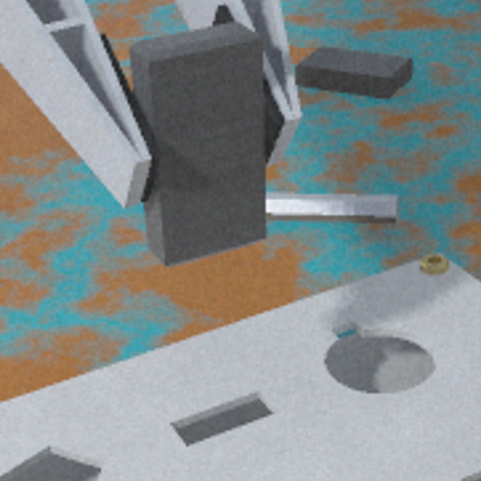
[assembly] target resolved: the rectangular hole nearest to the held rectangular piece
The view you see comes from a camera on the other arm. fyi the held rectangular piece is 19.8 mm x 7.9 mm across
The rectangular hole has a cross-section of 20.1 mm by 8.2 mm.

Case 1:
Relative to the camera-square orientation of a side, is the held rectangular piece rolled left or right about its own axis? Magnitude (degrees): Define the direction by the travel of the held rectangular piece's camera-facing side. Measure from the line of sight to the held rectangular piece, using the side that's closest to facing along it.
right, 24°

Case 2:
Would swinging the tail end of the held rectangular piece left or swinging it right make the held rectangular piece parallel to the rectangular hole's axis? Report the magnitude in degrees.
left, 2°

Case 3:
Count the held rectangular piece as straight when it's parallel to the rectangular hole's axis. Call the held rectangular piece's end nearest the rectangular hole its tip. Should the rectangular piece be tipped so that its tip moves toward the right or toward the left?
Its tip should move toward the right.

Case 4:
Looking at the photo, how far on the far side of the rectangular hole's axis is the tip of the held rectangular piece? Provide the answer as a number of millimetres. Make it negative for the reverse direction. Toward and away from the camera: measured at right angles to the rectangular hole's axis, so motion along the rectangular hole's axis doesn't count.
1.0

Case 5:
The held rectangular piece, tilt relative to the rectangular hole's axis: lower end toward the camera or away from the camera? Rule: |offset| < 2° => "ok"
ok

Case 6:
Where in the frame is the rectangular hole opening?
(224, 417)

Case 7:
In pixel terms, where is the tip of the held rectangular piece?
(207, 248)

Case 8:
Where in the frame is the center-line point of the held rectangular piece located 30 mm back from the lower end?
(198, 86)

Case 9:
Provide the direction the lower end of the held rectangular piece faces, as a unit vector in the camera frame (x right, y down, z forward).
[0.04, 0.81, 0.59]

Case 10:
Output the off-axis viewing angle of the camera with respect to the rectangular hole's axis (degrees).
51°

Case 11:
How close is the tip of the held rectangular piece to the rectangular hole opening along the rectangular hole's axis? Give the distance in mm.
38.3 mm

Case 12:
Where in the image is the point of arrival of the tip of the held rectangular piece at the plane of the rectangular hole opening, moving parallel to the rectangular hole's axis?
(223, 414)

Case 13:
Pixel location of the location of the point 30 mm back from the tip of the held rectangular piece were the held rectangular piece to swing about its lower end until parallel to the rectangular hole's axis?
(191, 88)

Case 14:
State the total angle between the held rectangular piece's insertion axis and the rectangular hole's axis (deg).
2°
